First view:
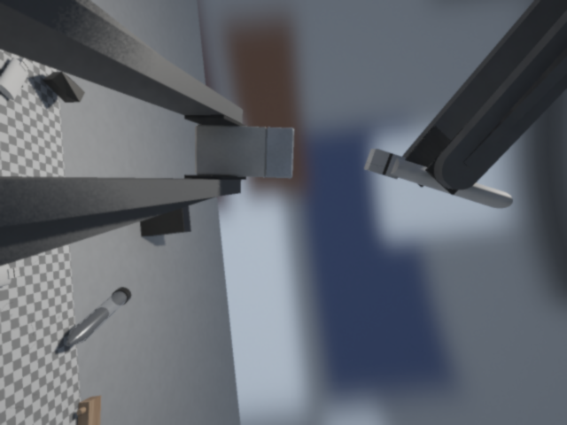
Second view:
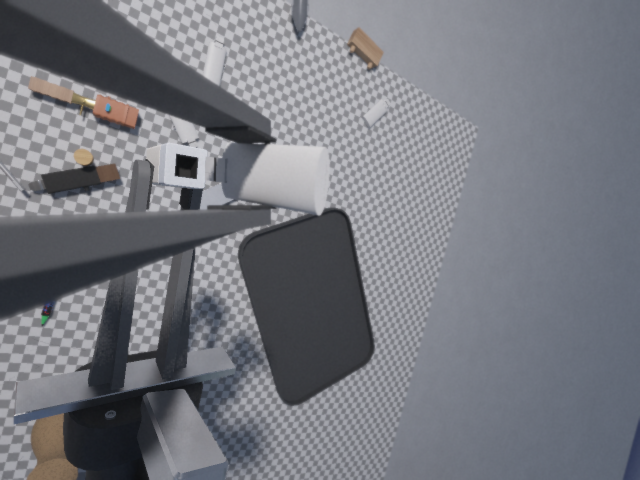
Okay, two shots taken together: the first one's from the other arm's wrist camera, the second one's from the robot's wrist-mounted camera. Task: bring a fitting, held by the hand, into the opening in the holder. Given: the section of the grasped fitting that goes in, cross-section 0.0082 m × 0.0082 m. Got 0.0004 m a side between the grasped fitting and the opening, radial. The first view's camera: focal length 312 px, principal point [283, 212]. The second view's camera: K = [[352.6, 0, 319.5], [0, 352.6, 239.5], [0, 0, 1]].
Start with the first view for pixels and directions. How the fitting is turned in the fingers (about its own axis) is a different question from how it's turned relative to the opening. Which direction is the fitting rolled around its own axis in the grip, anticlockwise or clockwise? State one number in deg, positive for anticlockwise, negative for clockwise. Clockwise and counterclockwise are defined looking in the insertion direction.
1.4
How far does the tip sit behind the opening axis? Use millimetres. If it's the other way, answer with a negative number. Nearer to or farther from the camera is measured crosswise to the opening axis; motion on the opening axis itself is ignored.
-1.5
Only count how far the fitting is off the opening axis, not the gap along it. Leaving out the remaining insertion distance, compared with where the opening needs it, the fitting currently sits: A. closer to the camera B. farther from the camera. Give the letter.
A
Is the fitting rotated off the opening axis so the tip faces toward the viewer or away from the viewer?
Away
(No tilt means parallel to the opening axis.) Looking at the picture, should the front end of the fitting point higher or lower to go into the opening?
lower
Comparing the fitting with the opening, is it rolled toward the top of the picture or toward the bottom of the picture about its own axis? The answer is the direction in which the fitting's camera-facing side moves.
Down
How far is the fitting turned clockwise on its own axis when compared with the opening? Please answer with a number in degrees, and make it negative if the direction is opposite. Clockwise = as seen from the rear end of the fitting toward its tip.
-5.2
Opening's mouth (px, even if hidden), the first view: [292, 154]
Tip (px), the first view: [369, 159]
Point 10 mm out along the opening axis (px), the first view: [318, 155]
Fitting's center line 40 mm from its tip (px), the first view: [472, 191]
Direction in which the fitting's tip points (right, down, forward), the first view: [-0.95, -0.30, 0.00]
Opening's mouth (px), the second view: [186, 166]
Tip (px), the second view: [214, 168]
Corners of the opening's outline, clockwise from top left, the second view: [176, 154], [197, 157], [196, 178], [175, 175]
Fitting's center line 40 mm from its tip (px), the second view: [298, 179]
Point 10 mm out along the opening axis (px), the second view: [194, 166]
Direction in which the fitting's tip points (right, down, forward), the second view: [-0.80, -0.19, 0.57]
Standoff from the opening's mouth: 28.8 mm
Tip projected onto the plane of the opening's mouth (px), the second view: [187, 170]
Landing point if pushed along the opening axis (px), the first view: [292, 156]
